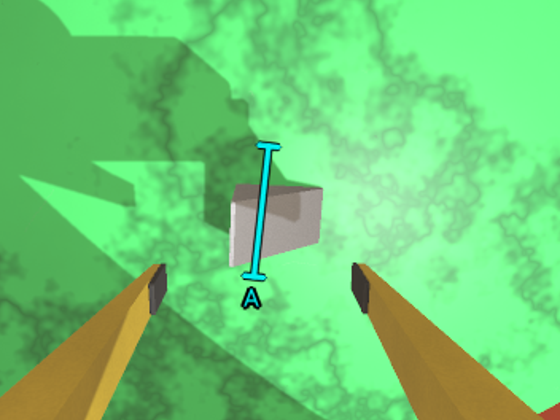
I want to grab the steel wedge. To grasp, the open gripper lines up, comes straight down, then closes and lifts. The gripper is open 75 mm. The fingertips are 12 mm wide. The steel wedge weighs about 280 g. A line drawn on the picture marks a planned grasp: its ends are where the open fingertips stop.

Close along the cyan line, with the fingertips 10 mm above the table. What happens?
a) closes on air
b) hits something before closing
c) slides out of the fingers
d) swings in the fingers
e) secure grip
e
